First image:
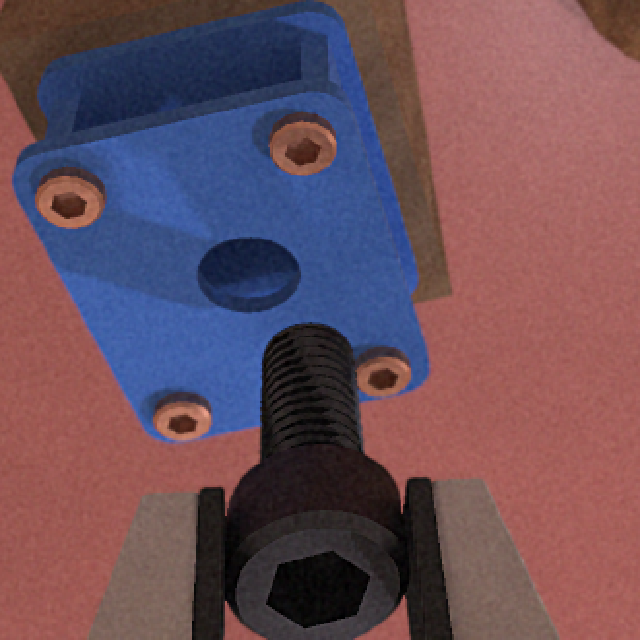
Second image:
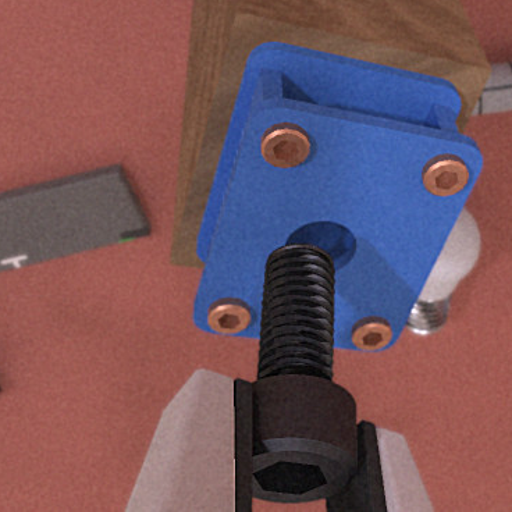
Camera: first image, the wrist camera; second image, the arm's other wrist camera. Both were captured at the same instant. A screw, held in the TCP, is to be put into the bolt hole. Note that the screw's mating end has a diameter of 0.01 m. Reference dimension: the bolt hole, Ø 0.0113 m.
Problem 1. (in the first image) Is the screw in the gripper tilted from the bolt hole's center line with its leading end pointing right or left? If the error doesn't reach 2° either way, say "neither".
neither
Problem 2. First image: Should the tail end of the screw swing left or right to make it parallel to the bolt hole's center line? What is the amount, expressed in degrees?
0°
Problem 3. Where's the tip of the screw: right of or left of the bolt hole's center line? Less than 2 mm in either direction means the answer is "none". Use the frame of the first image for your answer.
Right
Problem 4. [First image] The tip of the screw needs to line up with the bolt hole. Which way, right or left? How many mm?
Left, 6.4 mm
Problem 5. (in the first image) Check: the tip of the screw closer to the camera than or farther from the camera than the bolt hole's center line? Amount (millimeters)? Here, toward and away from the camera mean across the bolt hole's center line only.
Farther, 3.2 mm
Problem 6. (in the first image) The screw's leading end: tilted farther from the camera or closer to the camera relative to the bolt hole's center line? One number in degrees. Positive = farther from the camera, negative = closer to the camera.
+10
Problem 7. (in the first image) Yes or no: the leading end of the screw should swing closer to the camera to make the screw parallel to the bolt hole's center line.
Yes
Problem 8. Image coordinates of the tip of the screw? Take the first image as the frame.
[307, 358]
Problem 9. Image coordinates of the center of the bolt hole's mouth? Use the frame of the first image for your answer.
[248, 275]
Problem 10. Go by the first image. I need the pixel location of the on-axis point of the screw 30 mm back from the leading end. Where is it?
[317, 579]
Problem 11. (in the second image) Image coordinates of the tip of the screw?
[300, 263]
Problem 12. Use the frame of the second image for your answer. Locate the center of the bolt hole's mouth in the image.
[320, 248]
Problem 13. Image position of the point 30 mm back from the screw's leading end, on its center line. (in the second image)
[290, 468]
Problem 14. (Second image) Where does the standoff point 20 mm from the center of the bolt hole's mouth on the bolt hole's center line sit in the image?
[332, 349]
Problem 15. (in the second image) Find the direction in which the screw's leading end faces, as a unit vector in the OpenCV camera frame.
[-0.03, -0.69, 0.72]
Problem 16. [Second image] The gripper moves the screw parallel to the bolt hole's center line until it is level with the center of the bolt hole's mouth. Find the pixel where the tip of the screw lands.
[296, 219]
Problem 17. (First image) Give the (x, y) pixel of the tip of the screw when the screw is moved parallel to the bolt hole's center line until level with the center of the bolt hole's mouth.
[306, 296]
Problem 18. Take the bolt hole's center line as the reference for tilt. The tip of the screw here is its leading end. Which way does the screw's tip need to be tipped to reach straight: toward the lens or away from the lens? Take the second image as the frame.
Away from the lens, by 7°.
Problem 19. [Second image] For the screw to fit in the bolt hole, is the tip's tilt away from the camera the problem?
No
